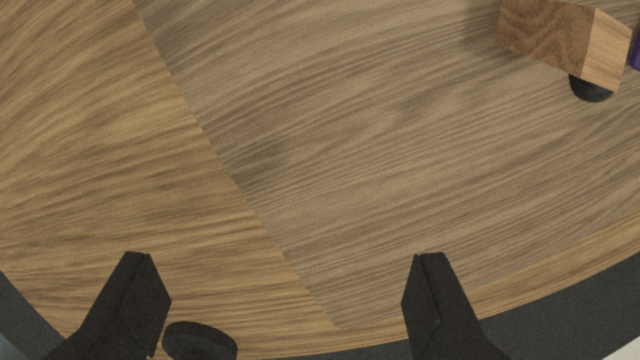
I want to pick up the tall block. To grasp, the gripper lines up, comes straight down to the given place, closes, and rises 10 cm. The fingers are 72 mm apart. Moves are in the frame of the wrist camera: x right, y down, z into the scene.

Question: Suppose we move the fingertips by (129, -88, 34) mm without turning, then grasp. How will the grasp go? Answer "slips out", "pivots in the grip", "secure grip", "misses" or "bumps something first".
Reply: secure grip

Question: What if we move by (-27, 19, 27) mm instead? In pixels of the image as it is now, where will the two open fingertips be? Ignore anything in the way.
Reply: (140, 299) and (314, 309)

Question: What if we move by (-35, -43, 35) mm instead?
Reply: (126, 149) and (291, 143)

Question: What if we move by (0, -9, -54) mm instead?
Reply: (14, 314) and (515, 339)

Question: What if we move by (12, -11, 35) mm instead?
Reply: (228, 226) and (413, 223)
